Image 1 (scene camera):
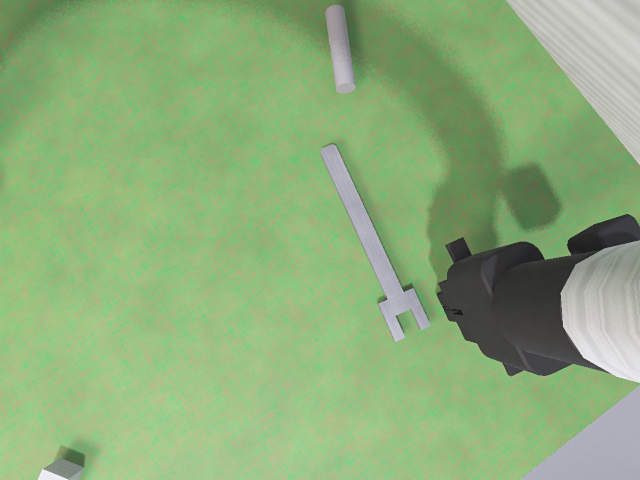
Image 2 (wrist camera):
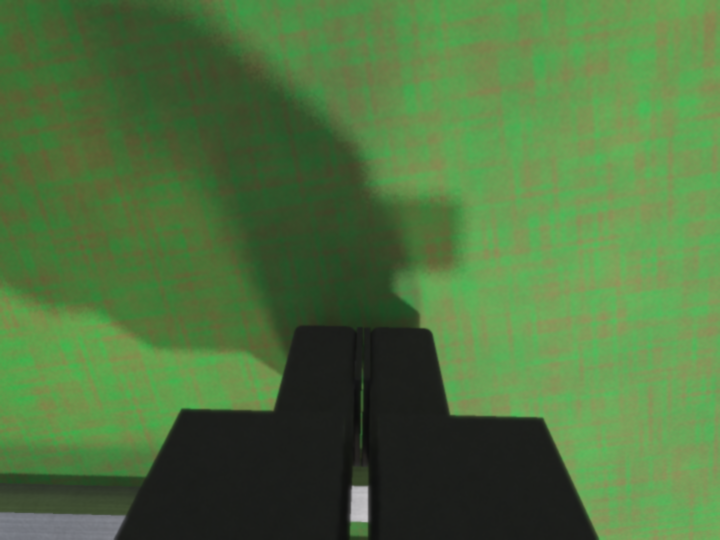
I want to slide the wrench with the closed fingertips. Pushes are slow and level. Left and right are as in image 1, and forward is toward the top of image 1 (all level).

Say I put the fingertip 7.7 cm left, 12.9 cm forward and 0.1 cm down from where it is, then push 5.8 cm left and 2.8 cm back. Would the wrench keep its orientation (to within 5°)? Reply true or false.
false
